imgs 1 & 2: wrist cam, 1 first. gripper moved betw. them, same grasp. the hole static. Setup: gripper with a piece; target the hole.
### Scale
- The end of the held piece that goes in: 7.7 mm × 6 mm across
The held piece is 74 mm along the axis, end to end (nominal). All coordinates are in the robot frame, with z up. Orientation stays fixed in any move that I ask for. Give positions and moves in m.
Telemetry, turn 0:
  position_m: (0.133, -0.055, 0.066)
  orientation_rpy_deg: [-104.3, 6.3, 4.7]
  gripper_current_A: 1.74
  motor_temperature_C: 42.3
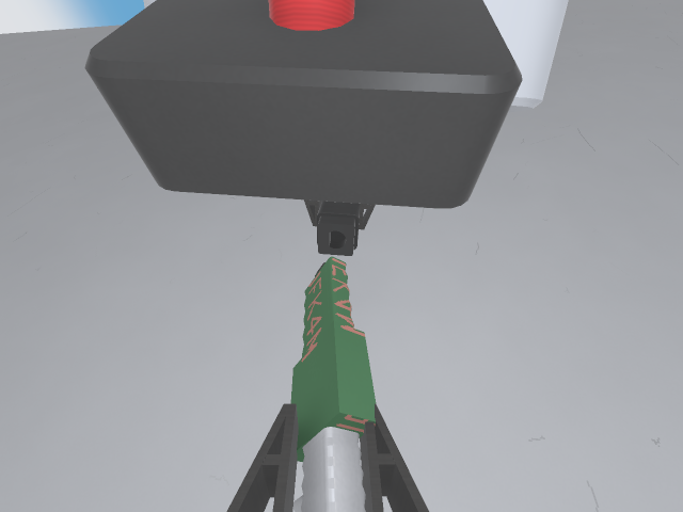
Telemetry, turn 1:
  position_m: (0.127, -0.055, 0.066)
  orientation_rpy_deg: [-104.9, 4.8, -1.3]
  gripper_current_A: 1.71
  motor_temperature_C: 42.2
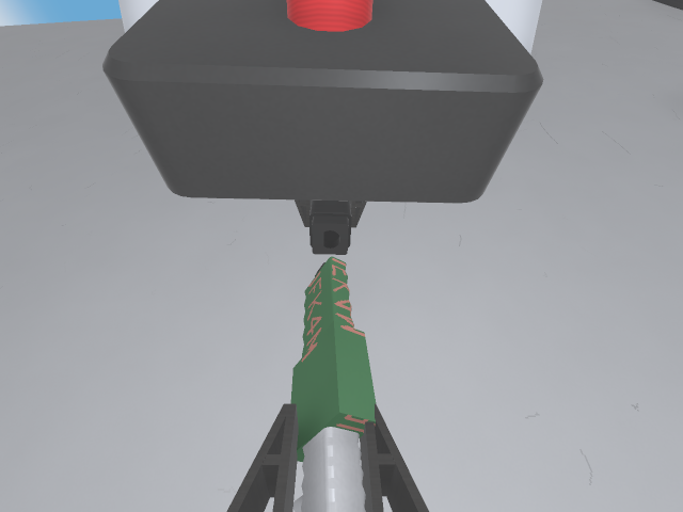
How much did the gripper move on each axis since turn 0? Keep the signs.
(-0.006, 0.000, 0.000)

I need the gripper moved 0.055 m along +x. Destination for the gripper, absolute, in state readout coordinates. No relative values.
(0.182, -0.055, 0.066)
